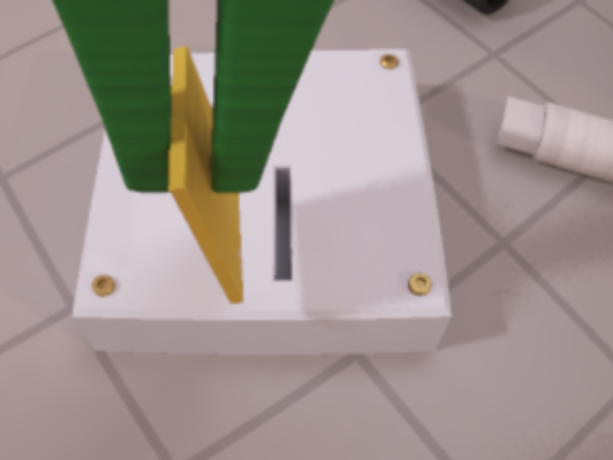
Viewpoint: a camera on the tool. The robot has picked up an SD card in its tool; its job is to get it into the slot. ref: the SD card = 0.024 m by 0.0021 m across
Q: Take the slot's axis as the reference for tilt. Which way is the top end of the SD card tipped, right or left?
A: It's tipped left.
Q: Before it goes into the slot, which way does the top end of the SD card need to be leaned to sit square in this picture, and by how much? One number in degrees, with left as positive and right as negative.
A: -9°
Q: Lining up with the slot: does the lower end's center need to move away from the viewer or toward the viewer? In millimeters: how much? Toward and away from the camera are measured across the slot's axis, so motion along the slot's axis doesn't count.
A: 10.5 mm away
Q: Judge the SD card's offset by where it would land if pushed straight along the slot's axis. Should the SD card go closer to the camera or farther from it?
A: Farther
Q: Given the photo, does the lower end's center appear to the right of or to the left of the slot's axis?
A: left
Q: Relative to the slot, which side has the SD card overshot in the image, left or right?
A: Left
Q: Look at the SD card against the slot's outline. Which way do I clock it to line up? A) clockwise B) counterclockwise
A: A
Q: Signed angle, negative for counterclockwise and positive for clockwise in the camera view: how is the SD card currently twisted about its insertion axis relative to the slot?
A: -4°
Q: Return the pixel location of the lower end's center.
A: (235, 237)
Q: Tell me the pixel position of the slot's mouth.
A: (283, 219)
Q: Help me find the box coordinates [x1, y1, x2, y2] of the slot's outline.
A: [274, 165, 292, 279]
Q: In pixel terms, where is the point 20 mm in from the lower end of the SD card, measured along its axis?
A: (203, 165)
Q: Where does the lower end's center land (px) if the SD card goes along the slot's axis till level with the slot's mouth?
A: (239, 272)
